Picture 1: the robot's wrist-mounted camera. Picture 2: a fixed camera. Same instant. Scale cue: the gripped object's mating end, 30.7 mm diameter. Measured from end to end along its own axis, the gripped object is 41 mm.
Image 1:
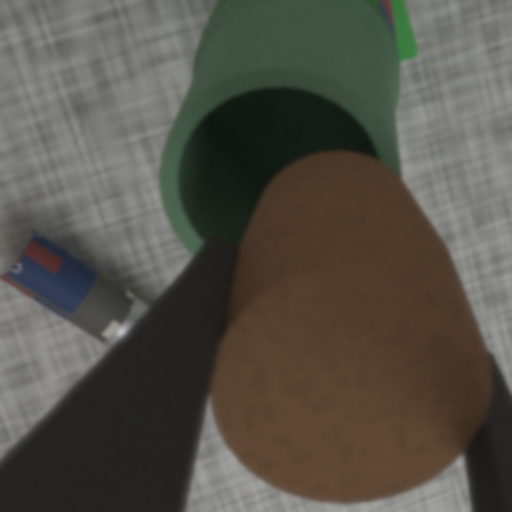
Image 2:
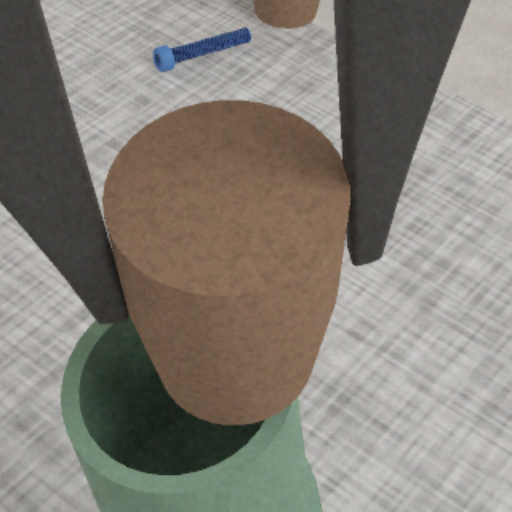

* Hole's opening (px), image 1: (280,183)
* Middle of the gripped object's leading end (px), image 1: (336,225)
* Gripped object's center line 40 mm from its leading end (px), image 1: (351,386)
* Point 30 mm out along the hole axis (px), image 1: (265,279)
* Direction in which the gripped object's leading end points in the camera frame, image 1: [-0.06, -0.35, 0.93]
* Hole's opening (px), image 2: (178,381)
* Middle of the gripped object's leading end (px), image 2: (236,353)
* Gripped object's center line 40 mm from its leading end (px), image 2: (227,194)
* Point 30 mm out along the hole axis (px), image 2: (150,274)
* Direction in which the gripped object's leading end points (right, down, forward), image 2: [-0.02, 0.68, 0.73]
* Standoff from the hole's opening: 4.9 mm
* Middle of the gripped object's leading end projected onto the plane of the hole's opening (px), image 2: (239,369)
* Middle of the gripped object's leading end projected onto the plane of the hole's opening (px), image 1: (336,211)
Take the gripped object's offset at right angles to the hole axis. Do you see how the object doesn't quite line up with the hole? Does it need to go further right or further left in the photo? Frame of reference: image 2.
It needs to go further left.
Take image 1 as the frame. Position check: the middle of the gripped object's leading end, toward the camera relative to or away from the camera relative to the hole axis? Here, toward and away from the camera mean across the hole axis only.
Away
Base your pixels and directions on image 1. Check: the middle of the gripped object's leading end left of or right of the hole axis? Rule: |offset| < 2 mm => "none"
Right
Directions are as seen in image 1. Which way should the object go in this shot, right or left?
It should go left.
